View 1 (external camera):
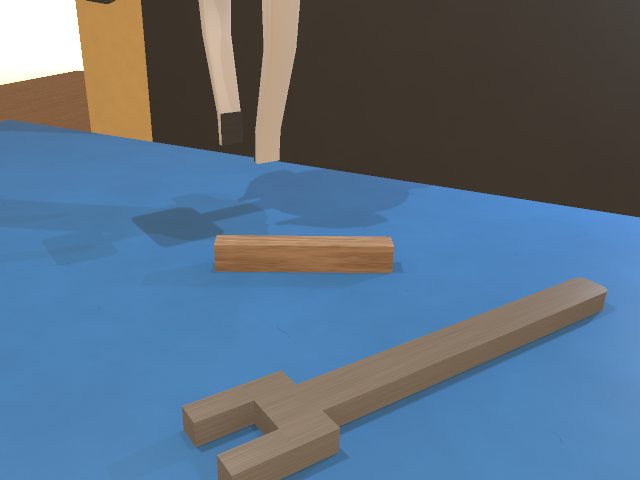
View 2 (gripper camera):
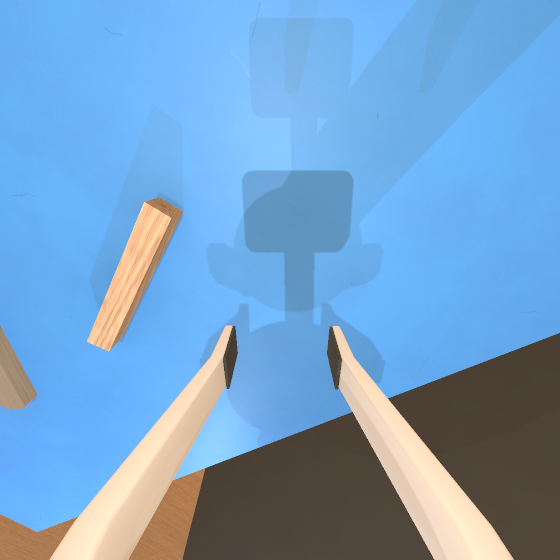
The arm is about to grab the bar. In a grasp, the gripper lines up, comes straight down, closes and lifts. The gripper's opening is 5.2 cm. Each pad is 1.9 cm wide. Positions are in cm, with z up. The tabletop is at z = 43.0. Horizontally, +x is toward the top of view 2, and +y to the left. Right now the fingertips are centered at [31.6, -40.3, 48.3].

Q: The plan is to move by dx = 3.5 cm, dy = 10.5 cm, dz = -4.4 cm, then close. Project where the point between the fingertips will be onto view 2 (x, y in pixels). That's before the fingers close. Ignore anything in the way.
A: [126, 254]

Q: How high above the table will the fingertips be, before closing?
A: 0.9 cm

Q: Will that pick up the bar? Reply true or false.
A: false

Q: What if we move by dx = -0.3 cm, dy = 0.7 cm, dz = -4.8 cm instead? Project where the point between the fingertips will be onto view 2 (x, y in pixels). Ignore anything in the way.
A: [273, 302]

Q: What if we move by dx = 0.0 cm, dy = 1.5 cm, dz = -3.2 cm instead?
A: [260, 310]

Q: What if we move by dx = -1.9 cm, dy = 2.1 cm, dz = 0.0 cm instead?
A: [247, 365]

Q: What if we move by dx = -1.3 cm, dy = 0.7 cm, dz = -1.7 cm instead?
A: [271, 339]

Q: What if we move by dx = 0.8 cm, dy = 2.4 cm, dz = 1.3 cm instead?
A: [235, 343]

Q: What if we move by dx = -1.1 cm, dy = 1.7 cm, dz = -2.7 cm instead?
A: [257, 327]

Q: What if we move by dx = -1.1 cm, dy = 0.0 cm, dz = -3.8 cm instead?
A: [282, 319]

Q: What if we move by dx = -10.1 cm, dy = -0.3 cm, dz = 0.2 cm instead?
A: [286, 453]
